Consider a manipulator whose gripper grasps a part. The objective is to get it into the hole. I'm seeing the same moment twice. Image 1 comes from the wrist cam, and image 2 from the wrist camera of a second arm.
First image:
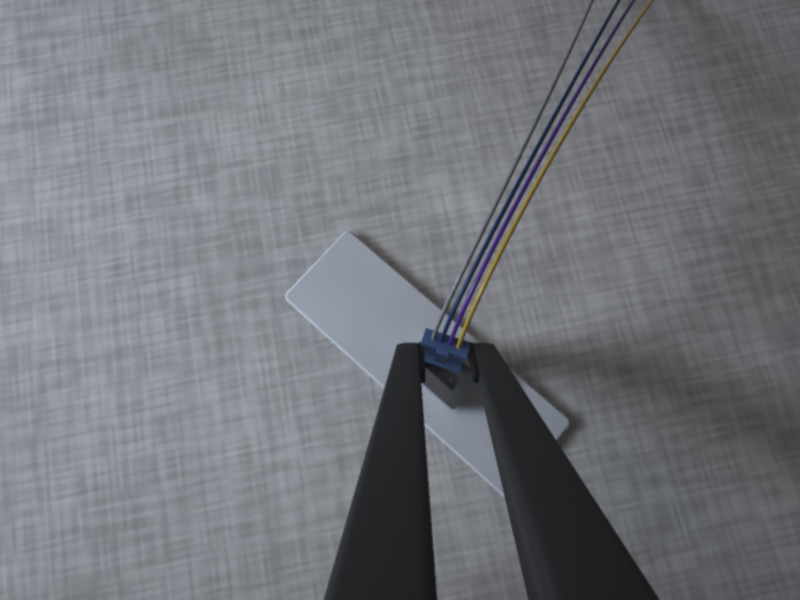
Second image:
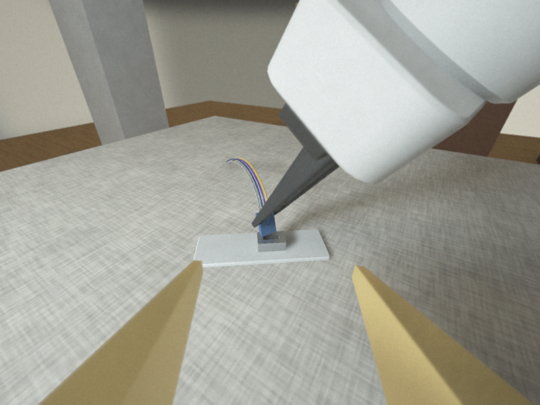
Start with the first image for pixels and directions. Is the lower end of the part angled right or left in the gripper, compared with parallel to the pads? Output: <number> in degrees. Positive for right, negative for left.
+1

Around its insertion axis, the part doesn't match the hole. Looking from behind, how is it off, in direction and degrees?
Counter-clockwise by 22°

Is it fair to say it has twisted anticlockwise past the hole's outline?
Yes

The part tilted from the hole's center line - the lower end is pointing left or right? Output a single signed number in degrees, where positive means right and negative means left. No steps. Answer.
+1

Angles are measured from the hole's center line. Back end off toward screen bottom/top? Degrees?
Toward screen top, 10°

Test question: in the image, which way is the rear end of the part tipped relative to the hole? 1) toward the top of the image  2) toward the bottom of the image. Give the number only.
1

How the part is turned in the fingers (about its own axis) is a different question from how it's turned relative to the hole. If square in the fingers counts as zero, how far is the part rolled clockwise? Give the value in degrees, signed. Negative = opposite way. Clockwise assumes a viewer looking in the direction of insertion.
+19

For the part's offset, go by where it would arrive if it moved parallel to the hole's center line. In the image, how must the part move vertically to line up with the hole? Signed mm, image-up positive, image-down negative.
-4 mm
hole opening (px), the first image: (441,371)
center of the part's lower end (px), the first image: (442,360)
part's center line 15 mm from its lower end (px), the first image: (444,349)
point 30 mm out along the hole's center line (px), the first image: (447,365)
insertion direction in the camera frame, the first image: [0.01, 0.21, 0.98]
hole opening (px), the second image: (271,237)
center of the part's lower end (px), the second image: (268,233)
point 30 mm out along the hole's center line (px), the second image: (271,210)
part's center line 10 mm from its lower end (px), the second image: (266,223)
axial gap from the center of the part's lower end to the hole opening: 0.003 m
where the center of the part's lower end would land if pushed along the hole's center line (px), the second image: (268,235)
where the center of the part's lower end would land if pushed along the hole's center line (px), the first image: (442,360)

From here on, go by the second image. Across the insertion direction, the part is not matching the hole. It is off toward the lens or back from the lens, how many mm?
Back from the lens, 3 mm.

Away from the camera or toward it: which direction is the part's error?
Away from the camera.

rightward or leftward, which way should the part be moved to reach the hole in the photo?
rightward

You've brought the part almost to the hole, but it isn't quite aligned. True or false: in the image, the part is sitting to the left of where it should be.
True

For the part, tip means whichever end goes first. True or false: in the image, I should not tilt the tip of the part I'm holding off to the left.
False

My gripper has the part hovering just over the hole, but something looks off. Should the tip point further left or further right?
Further left.
